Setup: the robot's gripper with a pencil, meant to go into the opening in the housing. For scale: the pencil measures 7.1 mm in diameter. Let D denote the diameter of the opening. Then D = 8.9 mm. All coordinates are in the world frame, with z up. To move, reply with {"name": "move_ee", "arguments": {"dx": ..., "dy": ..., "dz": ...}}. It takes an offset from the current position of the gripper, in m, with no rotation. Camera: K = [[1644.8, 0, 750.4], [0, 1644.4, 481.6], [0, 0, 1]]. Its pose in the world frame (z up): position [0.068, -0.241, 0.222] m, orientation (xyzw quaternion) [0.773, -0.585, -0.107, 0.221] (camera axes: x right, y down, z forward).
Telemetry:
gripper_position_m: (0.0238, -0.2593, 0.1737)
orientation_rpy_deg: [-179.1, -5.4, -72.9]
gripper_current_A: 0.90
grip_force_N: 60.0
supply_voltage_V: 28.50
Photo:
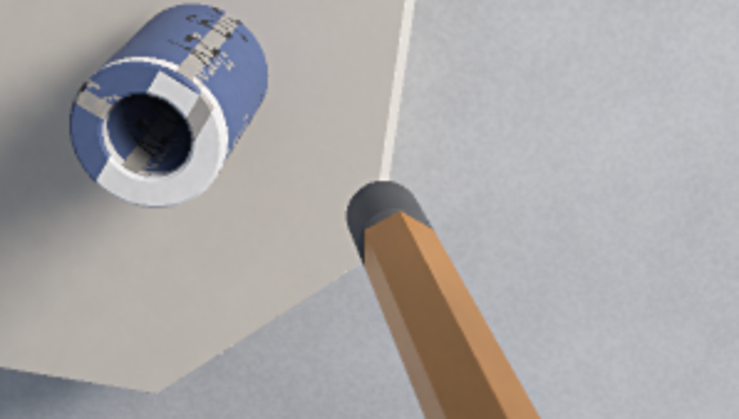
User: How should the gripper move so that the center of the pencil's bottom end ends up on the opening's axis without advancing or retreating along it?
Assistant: {"name": "move_ee", "arguments": {"dx": -0.0046, "dy": 0.0256, "dz": 0.0000}}
